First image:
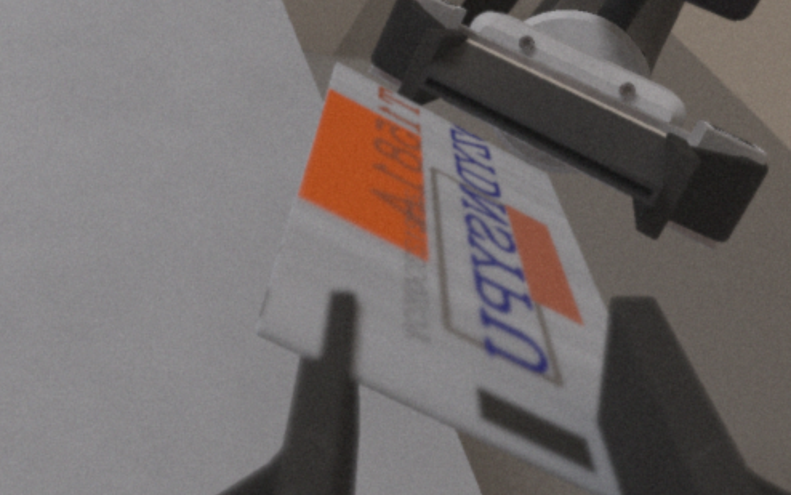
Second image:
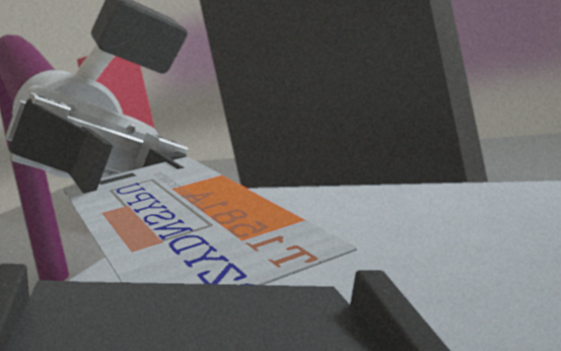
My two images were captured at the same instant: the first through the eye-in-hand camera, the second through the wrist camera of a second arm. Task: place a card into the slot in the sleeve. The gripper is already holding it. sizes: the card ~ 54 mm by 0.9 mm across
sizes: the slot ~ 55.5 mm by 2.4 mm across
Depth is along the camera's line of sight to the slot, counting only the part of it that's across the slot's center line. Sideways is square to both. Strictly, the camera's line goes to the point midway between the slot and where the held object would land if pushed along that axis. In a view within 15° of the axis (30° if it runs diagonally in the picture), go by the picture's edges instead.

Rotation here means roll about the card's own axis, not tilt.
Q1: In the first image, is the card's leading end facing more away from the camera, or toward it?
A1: away
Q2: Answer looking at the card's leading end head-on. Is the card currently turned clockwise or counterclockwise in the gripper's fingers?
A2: counterclockwise
